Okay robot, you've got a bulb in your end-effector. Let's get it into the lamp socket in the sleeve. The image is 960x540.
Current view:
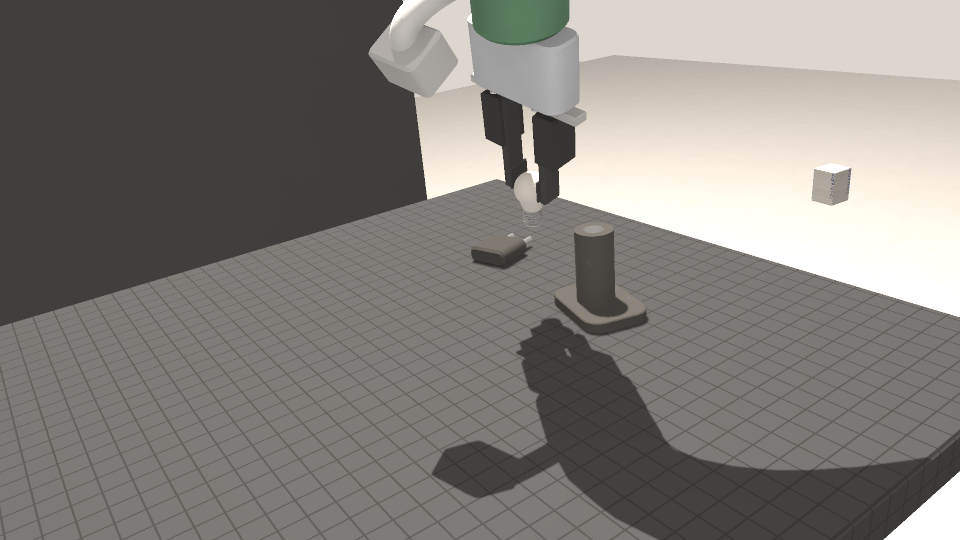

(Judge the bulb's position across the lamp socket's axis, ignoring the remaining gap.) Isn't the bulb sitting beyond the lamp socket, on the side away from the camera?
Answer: Yes
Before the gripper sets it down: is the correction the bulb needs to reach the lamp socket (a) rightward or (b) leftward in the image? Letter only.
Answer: a
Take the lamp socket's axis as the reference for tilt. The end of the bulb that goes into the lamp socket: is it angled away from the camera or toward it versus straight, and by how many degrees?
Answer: Away from the camera, 21°
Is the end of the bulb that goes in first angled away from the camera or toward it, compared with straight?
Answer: away
